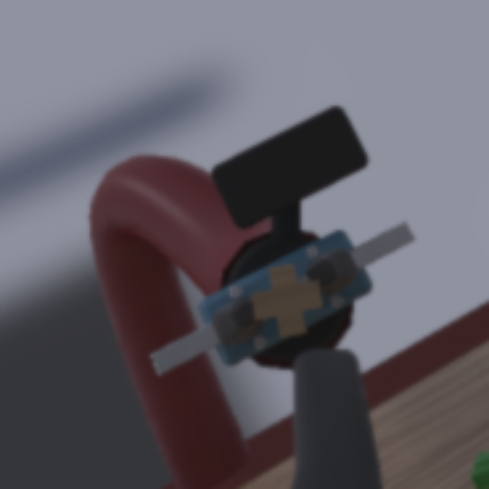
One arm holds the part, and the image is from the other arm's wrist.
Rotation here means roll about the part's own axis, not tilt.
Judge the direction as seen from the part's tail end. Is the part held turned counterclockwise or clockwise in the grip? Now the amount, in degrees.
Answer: counterclockwise, 16°
